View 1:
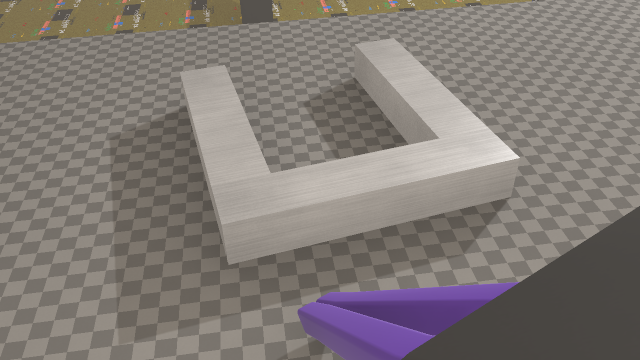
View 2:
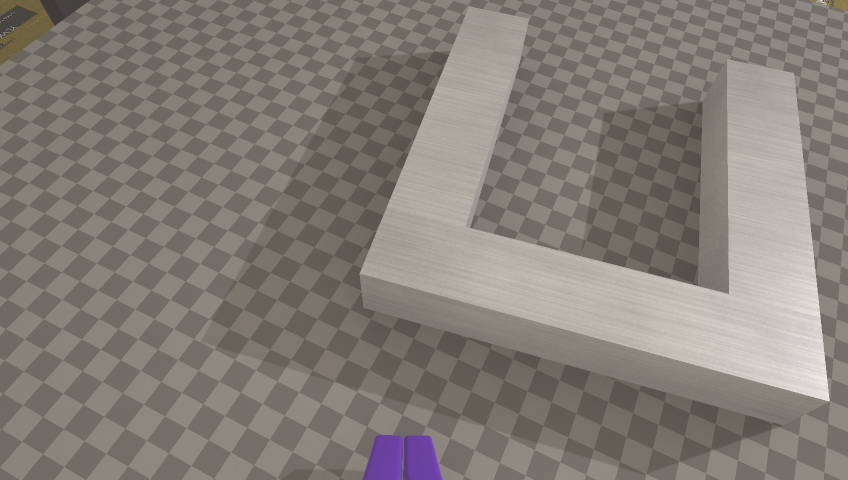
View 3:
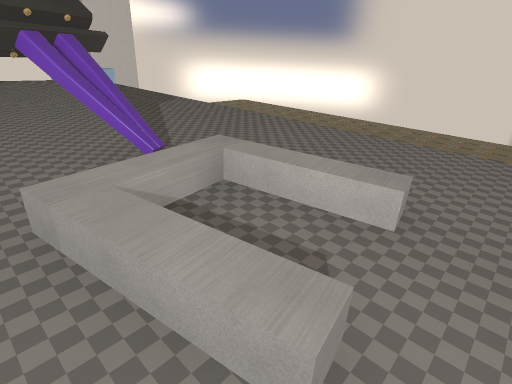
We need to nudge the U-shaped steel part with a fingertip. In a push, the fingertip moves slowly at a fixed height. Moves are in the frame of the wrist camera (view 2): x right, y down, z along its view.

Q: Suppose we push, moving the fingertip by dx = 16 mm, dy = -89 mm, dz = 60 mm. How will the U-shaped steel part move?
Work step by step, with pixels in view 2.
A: The push goes from [403, 450] to [450, 167].
In view 2, it goes mostly up.
The center of mass is at [594, 206]. Projected to the push's height, it's at [591, 213].
The push's line passes left of the center of mass.
Pushing up, left of the center of mass, turns it clockwise.
Answer: It slides, and turns clockwise by about 30° (seen from above).

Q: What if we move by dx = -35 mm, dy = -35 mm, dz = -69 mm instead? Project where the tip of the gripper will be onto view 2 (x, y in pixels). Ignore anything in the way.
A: [178, 389]

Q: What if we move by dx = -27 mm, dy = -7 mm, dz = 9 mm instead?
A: [315, 417]
